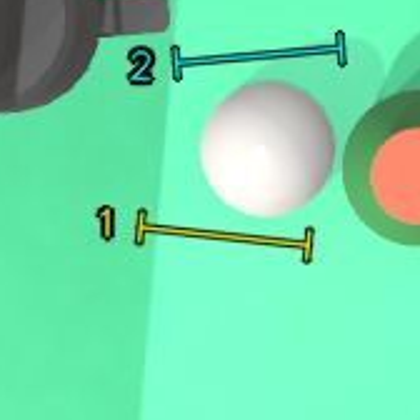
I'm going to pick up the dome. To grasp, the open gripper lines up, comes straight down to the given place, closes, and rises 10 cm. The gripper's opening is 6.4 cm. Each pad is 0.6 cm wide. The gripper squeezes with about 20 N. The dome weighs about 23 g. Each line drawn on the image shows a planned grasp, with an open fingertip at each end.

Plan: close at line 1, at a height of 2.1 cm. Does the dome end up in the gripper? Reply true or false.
false
